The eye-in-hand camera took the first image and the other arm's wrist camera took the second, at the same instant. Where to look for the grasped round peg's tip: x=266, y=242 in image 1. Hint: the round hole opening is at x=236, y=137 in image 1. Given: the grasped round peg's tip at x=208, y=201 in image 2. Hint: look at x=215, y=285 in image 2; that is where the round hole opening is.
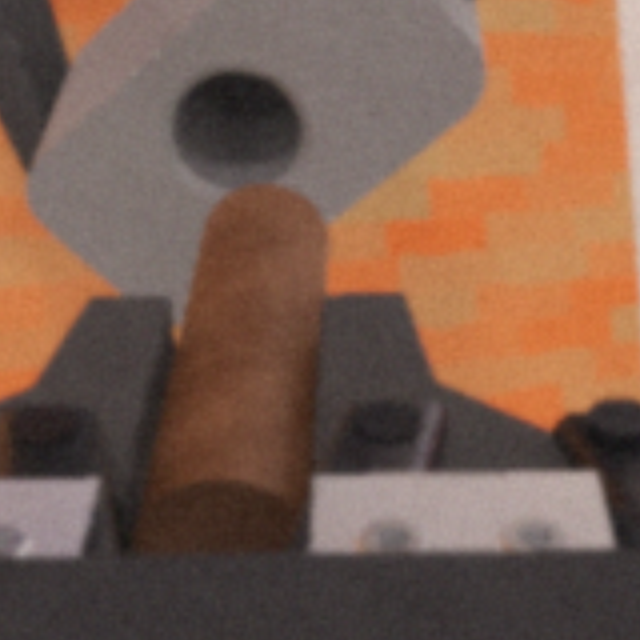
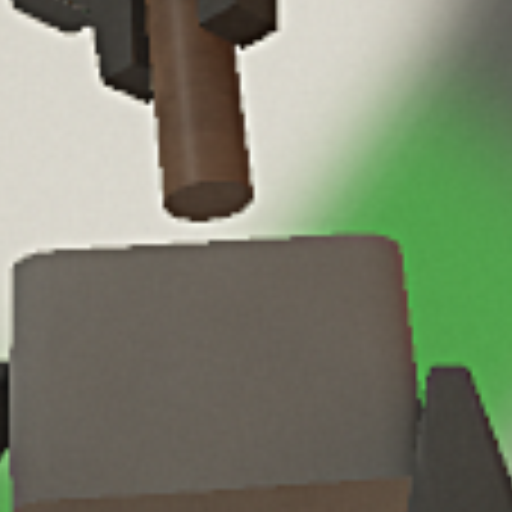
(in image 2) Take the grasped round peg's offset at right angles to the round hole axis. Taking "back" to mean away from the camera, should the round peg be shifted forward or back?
forward

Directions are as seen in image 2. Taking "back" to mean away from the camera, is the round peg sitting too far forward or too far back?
too far back

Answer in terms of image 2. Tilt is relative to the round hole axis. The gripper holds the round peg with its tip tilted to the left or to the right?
The tip is tilted to the right.

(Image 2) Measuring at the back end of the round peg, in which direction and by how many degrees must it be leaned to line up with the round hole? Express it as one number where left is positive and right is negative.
-4°

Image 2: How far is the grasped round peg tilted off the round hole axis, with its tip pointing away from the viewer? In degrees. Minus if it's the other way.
+4

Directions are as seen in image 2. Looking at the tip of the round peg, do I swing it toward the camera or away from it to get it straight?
Toward
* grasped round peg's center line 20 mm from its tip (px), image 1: x=252, y=345
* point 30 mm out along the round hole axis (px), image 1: x=211, y=296
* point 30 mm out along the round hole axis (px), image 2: x=207, y=85
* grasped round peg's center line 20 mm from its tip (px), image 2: x=195, y=72
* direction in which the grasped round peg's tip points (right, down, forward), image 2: [0.19, 0.91, -0.36]
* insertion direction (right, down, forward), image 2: [0.14, 0.89, -0.43]
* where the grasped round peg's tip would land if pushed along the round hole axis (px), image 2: x=213, y=304
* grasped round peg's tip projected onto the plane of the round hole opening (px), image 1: x=274, y=169
